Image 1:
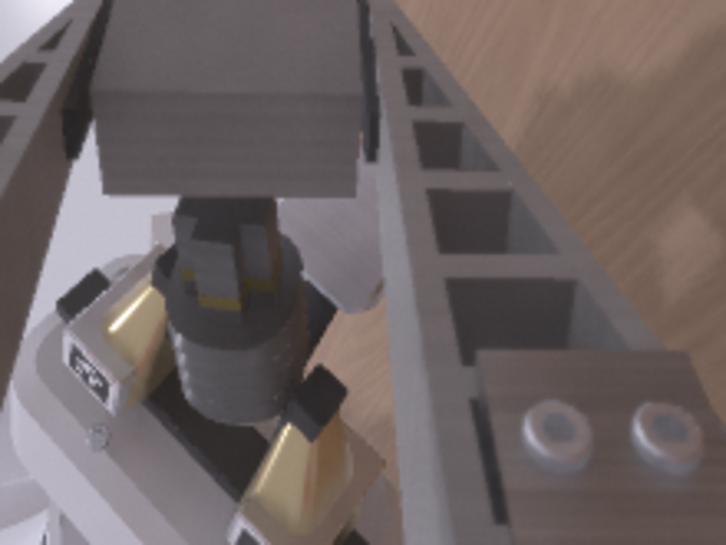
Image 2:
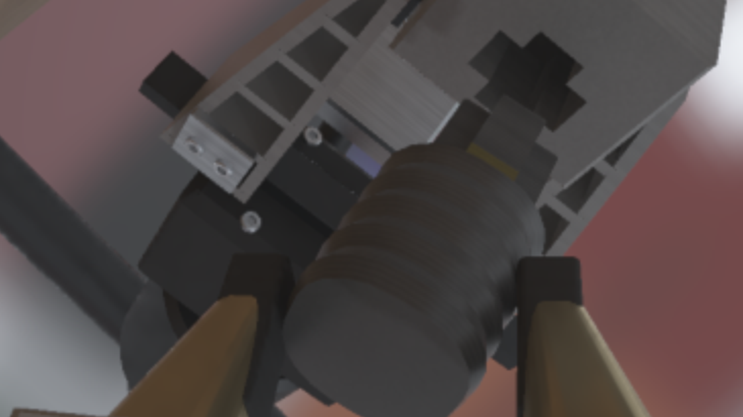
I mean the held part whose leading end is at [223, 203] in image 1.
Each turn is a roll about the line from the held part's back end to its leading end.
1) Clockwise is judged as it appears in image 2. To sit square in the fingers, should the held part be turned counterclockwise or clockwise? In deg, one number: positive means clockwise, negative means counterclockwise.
-28.1
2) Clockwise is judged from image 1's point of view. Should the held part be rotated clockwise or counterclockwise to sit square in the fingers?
Clockwise
